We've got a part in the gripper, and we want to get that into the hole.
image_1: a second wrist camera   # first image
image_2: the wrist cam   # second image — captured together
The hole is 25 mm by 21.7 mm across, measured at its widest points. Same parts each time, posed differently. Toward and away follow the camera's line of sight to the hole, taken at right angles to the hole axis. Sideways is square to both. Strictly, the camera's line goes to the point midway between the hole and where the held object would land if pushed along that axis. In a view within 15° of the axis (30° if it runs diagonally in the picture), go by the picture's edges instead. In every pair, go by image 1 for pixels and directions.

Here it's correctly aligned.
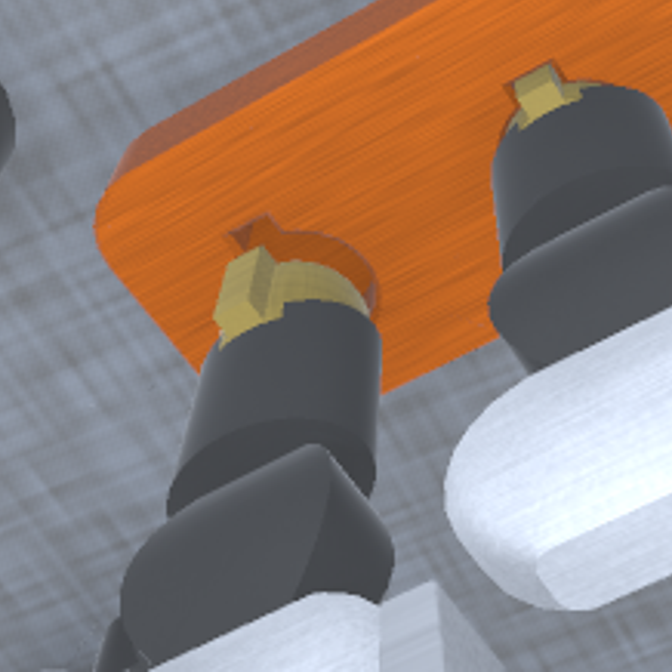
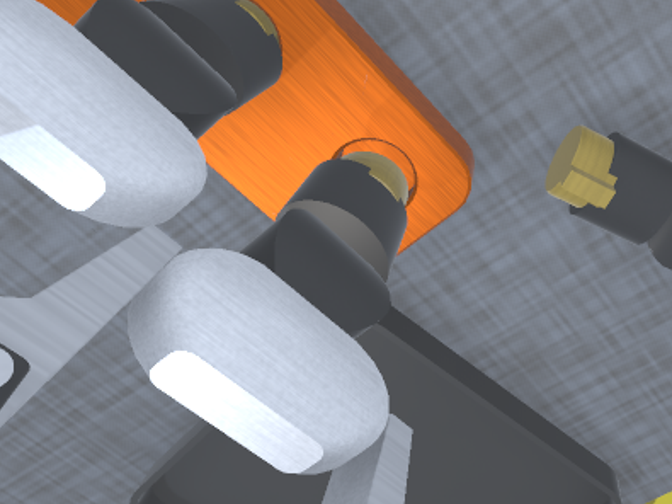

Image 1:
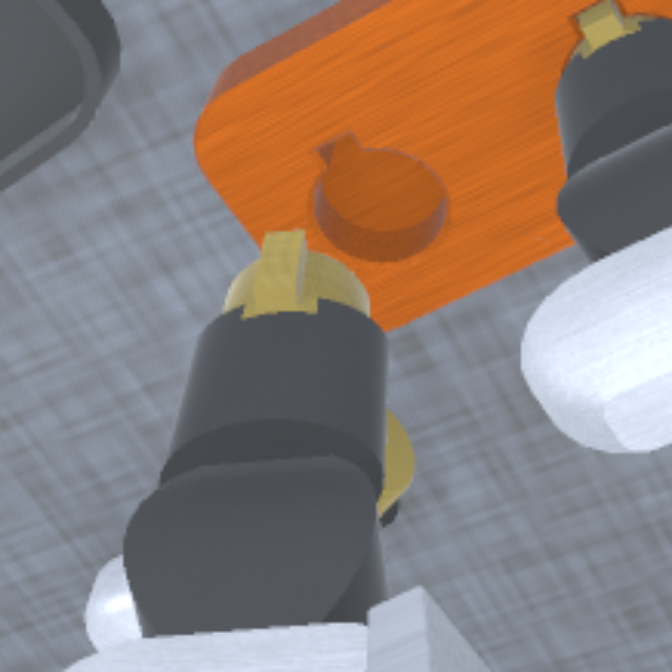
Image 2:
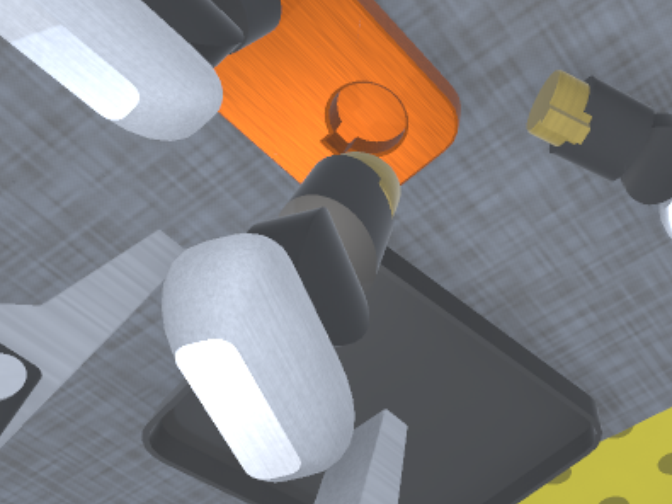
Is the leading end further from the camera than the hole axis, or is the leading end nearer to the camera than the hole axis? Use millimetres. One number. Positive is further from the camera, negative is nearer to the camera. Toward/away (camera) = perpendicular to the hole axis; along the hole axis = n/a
2
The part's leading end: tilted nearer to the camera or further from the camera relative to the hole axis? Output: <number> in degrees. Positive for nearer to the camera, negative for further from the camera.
0.2
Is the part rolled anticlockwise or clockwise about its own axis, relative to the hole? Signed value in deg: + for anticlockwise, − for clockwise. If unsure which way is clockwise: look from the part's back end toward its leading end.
-25.6
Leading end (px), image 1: (298, 306)
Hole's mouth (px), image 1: (379, 211)

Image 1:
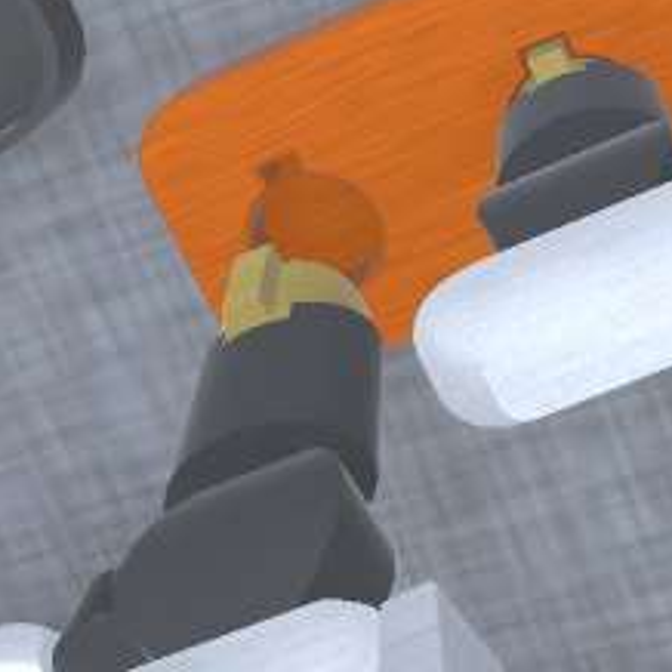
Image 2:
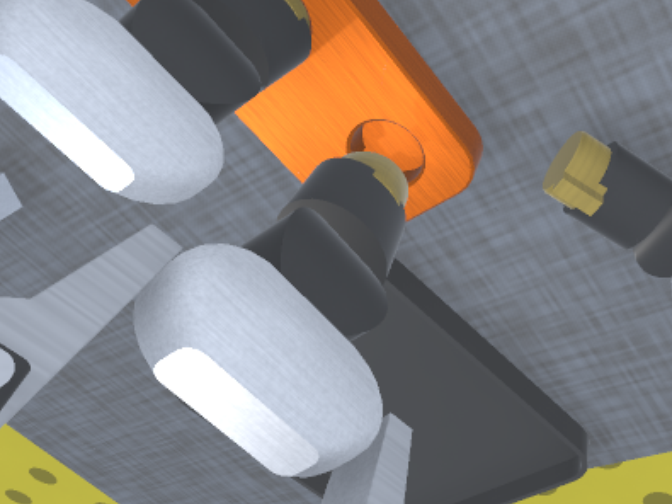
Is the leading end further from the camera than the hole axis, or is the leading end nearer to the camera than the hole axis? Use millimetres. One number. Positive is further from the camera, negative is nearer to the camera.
2
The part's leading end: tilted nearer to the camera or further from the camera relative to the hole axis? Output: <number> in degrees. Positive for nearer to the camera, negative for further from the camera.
6.8
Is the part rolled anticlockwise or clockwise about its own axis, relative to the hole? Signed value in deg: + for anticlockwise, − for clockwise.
-1.1
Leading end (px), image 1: (298, 318)
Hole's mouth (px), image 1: (314, 241)

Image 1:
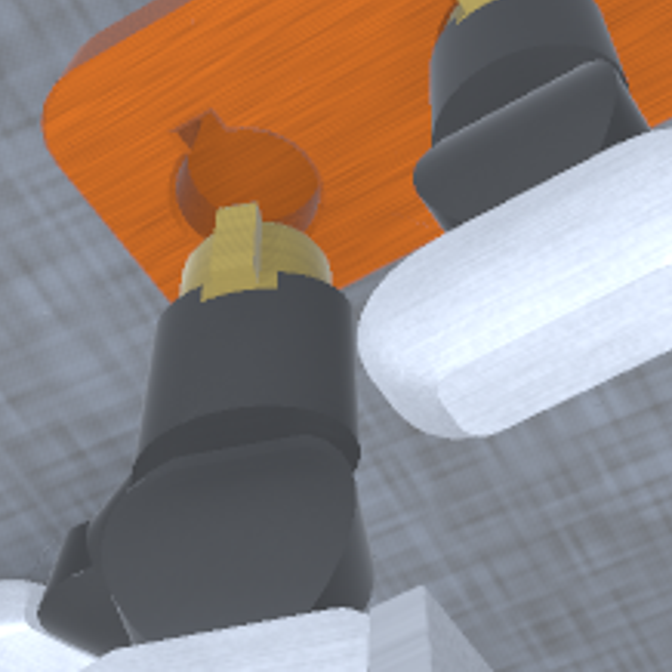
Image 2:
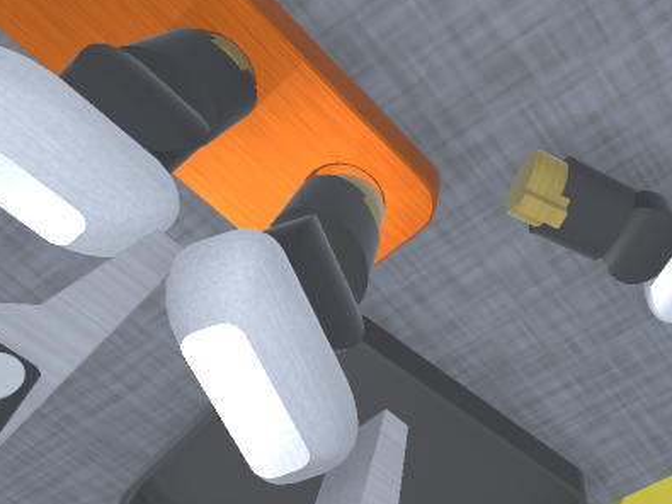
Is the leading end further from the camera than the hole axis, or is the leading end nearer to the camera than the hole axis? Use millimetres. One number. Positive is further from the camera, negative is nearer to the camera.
4
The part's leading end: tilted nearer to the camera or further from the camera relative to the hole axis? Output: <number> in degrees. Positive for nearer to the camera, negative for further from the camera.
5.5
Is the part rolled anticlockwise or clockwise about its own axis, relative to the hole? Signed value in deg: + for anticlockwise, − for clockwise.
-23.1
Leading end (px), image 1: (257, 275)
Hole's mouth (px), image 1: (246, 196)
